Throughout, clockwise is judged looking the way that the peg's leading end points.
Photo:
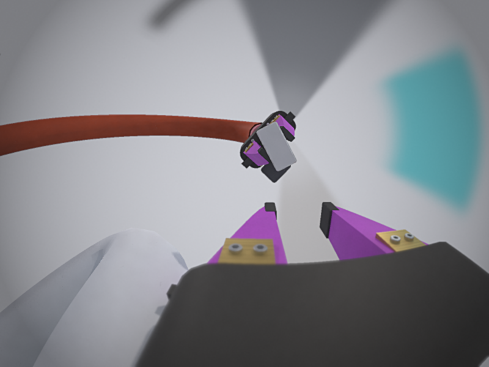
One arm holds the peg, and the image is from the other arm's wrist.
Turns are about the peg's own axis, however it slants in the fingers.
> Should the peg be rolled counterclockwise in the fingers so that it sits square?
No
